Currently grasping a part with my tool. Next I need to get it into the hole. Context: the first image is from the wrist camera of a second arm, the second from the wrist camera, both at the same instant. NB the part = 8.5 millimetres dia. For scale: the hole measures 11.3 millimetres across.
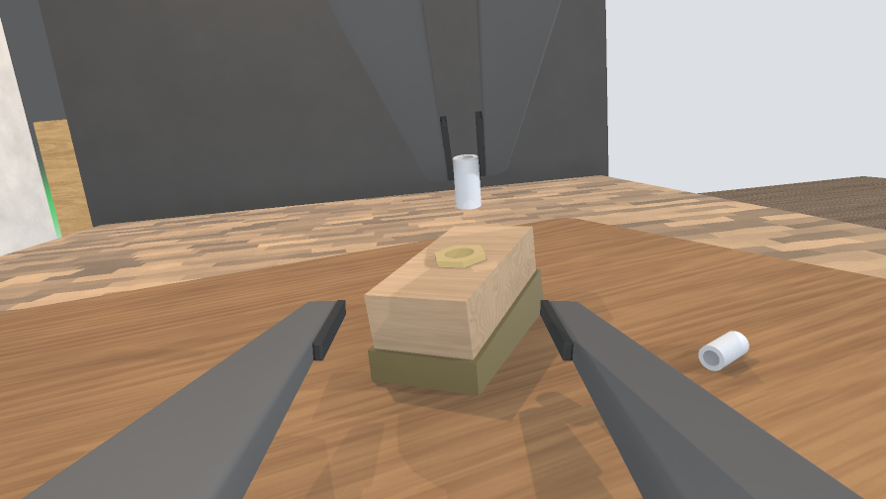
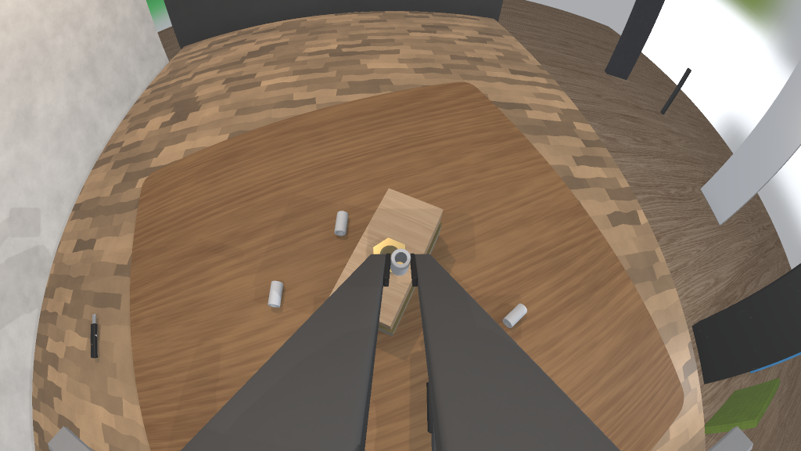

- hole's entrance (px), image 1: (459, 253)
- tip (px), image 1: (468, 205)
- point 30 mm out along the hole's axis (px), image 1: (449, 174)
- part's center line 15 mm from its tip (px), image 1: (465, 162)
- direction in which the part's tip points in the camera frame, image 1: [0.09, 0.92, 0.38]
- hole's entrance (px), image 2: (389, 254)
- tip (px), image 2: (399, 267)
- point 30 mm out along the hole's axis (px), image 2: (387, 232)
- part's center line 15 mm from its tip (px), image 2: (400, 259)
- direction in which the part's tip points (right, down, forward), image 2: [-0.04, 0.37, 0.93]
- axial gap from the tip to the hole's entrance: 21.3 mm
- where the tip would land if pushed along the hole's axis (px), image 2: (399, 278)
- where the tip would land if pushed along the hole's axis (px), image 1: (475, 264)
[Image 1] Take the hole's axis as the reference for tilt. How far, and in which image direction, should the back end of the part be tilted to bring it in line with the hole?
3° to the left
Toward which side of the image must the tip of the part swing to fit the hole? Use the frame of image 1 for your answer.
Right
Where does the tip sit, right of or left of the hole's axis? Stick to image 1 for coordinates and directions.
right
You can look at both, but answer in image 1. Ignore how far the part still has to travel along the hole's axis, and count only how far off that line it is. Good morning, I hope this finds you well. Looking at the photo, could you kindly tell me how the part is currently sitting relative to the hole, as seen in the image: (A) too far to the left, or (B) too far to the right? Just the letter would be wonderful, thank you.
B
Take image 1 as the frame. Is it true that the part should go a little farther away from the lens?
Yes
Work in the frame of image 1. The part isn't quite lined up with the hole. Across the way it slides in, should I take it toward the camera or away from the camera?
away
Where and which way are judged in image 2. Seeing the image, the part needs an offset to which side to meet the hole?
The left
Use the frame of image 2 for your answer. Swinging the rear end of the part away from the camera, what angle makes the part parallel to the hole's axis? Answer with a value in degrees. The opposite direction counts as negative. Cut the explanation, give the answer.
+5
